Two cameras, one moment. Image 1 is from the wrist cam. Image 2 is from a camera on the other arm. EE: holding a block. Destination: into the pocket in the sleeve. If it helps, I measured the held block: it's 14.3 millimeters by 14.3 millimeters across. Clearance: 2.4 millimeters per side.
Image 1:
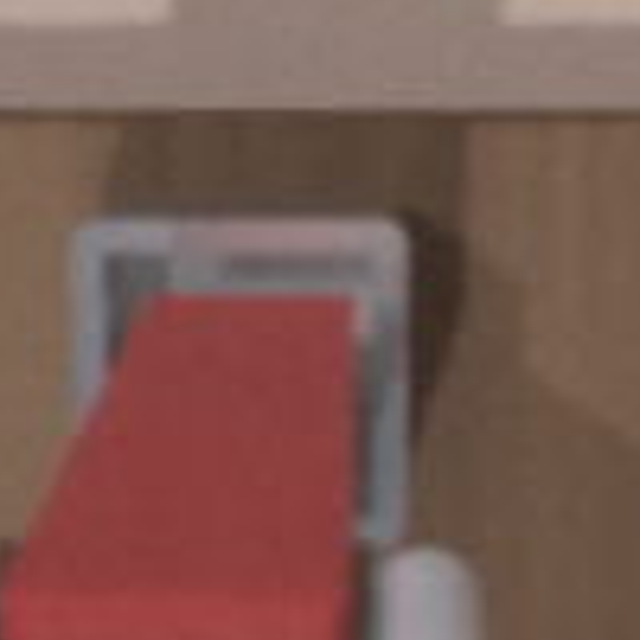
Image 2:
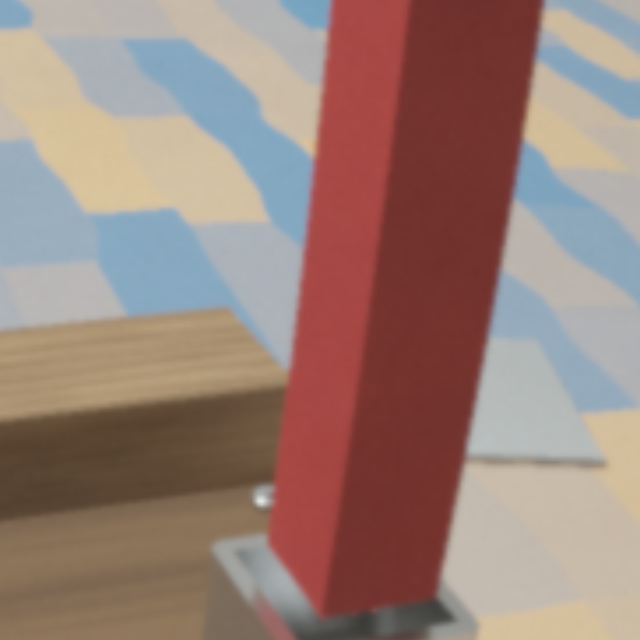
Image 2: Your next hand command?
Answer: It's lined up and straight, so slide it straight in.
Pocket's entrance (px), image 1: (240, 385)
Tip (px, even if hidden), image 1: (253, 392)
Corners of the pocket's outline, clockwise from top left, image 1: (103, 251), (374, 251), (374, 516), (108, 516)
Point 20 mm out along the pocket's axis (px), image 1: (223, 442)
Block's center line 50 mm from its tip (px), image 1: (215, 571)
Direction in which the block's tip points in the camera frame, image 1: [-0.01, -0.18, 0.98]
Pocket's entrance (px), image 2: (344, 585)
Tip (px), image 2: (350, 575)
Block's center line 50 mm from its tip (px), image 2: (416, 149)
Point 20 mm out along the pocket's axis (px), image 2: (369, 430)
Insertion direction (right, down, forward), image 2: [-0.03, 0.81, 0.58]
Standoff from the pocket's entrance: 2 mm
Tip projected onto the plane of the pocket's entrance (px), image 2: (347, 591)
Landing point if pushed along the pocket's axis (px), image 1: (255, 387)
